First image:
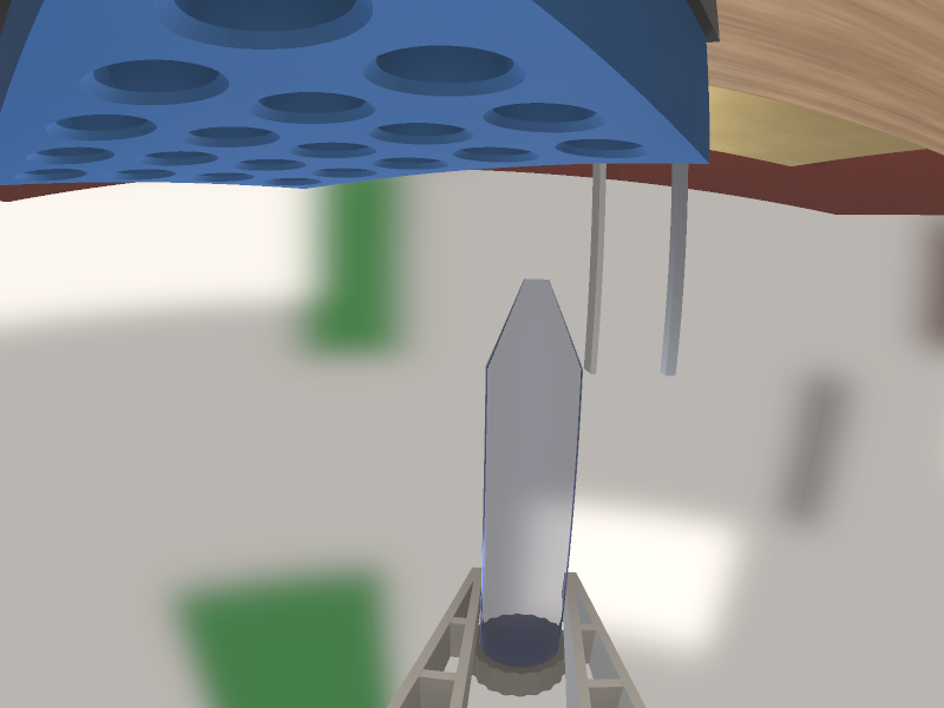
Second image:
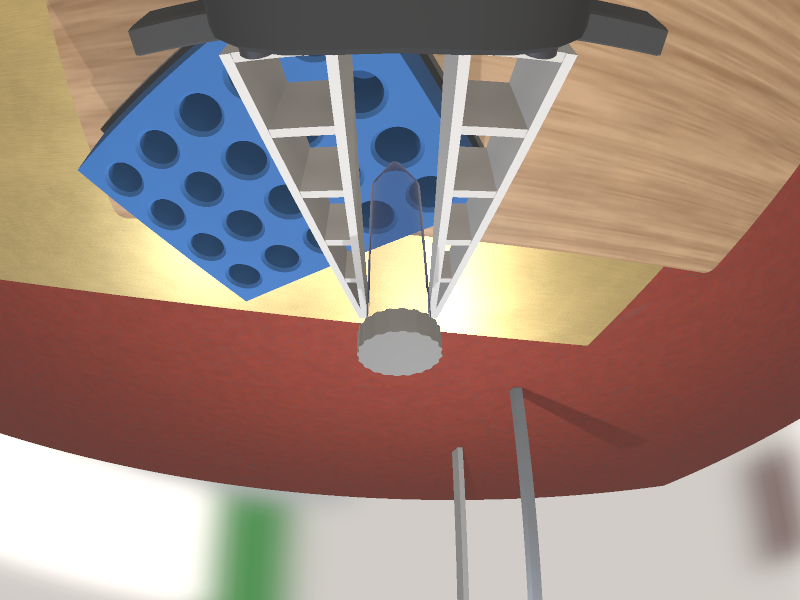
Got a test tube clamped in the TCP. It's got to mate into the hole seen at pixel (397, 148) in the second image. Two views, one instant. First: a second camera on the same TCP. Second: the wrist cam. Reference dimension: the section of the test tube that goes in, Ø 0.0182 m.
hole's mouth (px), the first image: (544, 119)
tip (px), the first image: (536, 279)
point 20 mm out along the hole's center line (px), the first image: (542, 211)
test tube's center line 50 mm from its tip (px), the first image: (527, 530)
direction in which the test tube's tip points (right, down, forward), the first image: [0.01, -0.99, -0.16]
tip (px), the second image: (394, 166)
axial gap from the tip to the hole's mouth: 33.6 mm
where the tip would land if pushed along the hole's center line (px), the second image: (395, 122)
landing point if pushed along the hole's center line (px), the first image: (541, 100)

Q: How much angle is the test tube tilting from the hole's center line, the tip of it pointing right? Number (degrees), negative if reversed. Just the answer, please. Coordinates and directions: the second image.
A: -1

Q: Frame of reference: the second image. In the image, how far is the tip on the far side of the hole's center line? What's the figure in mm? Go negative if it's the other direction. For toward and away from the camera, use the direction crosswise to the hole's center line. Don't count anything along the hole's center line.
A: -14.8

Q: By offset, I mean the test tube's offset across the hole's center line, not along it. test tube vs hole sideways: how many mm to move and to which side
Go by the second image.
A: 1.2 mm, right

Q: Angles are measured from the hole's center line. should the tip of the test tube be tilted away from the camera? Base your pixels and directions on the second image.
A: no
